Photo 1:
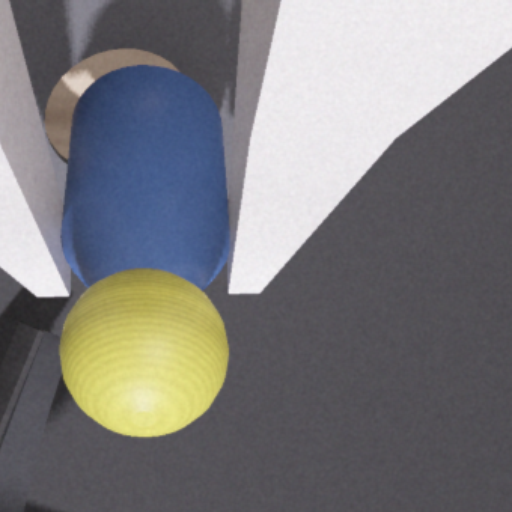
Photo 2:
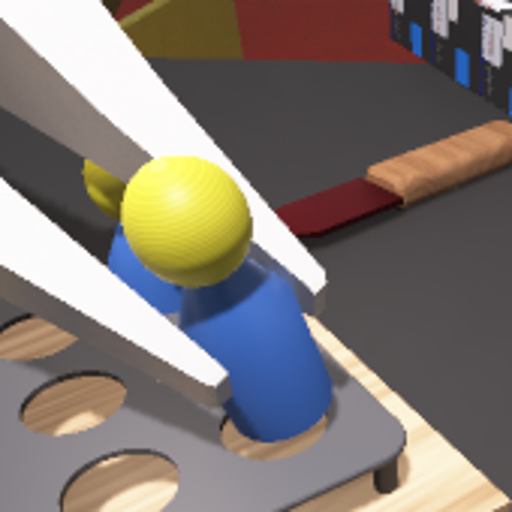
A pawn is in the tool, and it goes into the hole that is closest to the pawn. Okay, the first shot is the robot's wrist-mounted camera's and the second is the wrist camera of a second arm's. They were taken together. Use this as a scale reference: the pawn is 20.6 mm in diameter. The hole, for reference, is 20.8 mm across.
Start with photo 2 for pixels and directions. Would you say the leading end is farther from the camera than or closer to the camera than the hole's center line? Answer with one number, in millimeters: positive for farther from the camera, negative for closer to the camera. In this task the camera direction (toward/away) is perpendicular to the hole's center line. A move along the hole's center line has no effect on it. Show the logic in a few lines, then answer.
Photo 2: leading end at (282, 401), hole at (273, 423)
Photo 1: leading end at (147, 130), hole at (120, 117)
Let g be the gap along the axis, d the offset away from photo 2's camera, and s the offset to the right in photo 2
s ≈ 2.6 mm
In photo 2 it looks 3.8 mm out along the axis: 0.78 g + 0.63 d - 0.01 s = 3.8
In photo 1 it looks 2.8 mm out along the axis: 0.6 g - 0.53 d + 0.59 s = 2.8
Solving: g = 3.6 mm, d = 1.7 mm
Answer: +1.7
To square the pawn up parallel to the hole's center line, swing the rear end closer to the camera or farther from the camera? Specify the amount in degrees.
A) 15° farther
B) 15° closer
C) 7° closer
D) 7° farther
D
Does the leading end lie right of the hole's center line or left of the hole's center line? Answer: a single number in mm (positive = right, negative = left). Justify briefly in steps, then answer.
Leading end at (282, 401), hole at (273, 423)
Gap along the axis ≈ 3.6 mm
Pushed straight in, it lands at (285, 416)
Its miss has a component of 13.2 px right
Scale that way ≈ 5.18 px/mm
Offset = 13.2 / 5.18 = 2.5 mm
Answer: +2.5
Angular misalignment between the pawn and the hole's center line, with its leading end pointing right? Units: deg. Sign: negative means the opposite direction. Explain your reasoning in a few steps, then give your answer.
Leading end at (282, 401)
30 mm back along its center line: (218, 278)
If it were straight, that would be at (254, 257)
The difference has a component of 39.7 px left
At about 6.3 px/mm, that's 39.7 / 6.3 = 6.3 mm
Its rear end leans asin(6.3 / 30) = 12° that way, so its leading end points right
Answer: +12
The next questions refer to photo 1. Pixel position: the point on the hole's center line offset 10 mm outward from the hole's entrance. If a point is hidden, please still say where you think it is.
(136, 162)
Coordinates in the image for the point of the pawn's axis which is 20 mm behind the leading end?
(146, 228)
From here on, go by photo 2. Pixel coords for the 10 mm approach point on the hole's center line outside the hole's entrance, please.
(264, 382)
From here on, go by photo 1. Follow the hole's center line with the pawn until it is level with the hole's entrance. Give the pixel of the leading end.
(141, 115)
